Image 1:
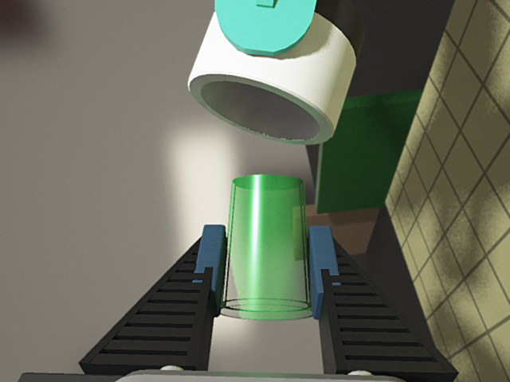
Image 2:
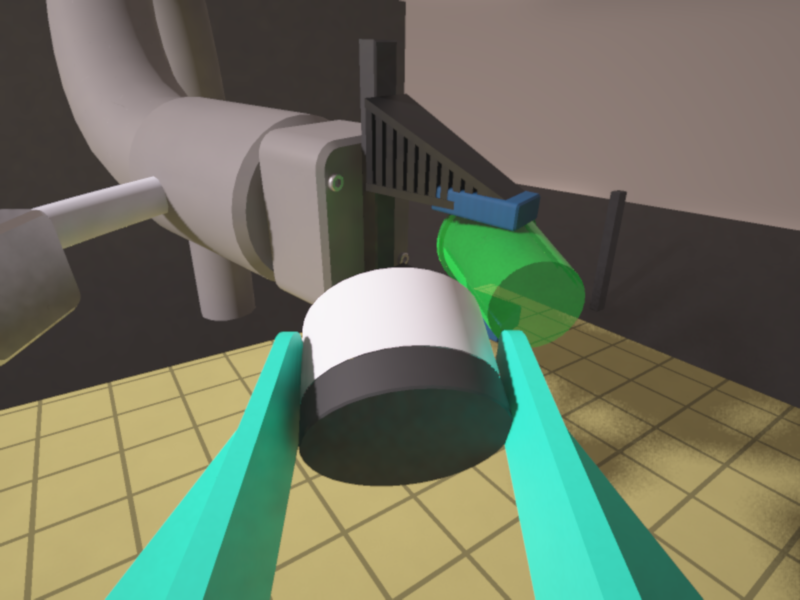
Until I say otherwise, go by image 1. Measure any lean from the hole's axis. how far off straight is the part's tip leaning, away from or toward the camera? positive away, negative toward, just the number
+2°
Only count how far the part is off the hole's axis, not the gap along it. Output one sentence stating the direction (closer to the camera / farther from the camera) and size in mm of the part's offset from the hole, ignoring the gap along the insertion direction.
The part is 33.1 mm farther from the camera.
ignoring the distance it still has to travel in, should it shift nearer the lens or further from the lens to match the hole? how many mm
nearer the lens, 33.1 mm
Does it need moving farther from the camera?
No.
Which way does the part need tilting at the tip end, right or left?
Right
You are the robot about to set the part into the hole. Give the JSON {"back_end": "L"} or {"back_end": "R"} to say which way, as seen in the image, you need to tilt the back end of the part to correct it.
{"back_end": "L"}
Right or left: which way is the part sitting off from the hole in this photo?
right
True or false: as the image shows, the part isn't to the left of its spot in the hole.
True
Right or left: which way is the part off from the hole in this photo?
It's off to the right.
